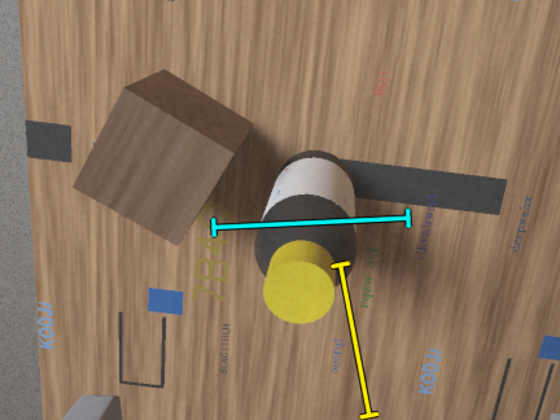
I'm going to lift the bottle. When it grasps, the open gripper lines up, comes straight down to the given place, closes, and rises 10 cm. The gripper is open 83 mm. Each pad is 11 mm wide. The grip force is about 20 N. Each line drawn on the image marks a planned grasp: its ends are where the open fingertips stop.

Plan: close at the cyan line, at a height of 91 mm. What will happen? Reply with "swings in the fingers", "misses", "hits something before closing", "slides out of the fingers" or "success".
slides out of the fingers
